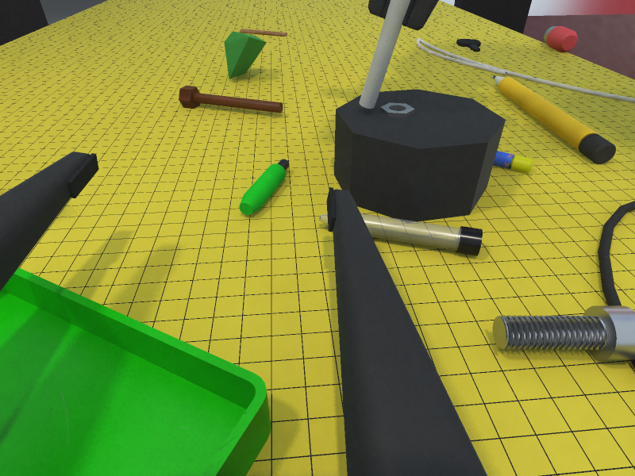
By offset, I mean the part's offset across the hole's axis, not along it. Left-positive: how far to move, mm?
-14 mm

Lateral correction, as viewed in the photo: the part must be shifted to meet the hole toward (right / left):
Right

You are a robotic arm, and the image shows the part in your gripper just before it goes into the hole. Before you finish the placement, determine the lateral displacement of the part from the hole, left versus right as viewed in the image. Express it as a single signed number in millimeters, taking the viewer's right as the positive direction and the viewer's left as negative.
-14 mm

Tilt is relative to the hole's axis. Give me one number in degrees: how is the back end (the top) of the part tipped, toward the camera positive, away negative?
+7°

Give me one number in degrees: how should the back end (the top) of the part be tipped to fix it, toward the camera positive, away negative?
-7°

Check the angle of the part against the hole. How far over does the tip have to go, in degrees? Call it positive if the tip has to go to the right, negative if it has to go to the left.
+13°

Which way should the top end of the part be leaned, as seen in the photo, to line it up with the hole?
Left

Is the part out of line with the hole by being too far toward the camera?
Yes

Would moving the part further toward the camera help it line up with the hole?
No

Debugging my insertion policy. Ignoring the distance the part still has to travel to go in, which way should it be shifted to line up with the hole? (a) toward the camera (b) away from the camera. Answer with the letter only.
b
